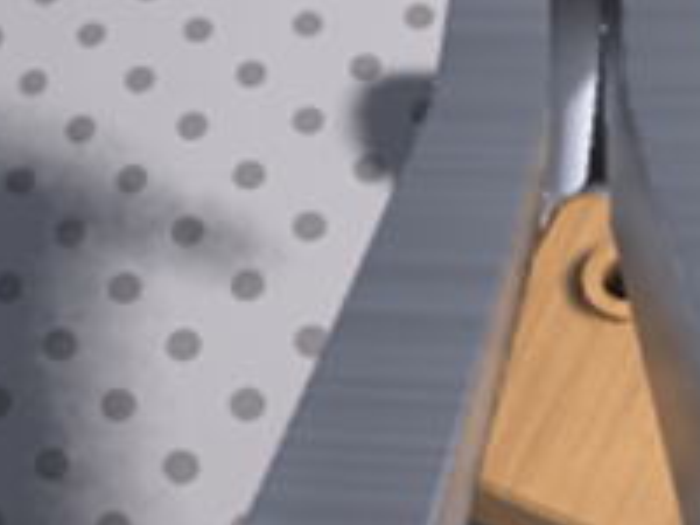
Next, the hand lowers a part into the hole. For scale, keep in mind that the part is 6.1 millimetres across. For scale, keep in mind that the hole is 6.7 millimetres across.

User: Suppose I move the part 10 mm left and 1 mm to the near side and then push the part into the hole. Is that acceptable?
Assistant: No. That move goes the wrong way. Swing the part's top 2.9° to the near side, pivoting on its leading end. Move the part 10 mm right and 1 mm to the near side. Then guide it straight in.
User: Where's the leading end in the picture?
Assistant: (560, 173)
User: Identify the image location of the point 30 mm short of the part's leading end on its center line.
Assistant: (572, 28)
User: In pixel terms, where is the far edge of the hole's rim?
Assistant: (626, 257)
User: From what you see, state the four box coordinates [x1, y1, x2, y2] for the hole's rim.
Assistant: [599, 257, 647, 300]
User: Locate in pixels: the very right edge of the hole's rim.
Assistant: (647, 282)
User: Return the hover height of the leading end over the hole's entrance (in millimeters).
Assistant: 27 mm
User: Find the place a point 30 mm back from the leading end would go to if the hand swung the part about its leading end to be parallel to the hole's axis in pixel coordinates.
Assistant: (573, 40)
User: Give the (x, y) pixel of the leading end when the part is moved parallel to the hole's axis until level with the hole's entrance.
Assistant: (552, 259)
